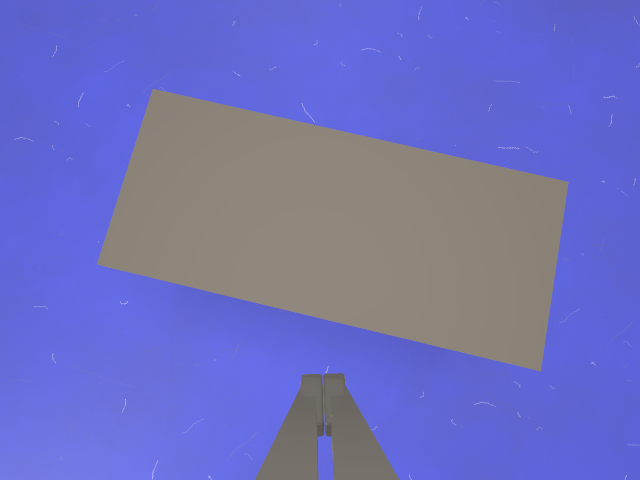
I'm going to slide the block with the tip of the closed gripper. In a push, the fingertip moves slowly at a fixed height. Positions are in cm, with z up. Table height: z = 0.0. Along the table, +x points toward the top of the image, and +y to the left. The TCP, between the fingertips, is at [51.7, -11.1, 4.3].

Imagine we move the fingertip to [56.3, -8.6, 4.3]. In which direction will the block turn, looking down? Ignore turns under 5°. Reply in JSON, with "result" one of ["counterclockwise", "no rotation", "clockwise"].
{"result": "clockwise"}

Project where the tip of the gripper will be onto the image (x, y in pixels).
[255, 253]

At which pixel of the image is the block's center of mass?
[333, 234]
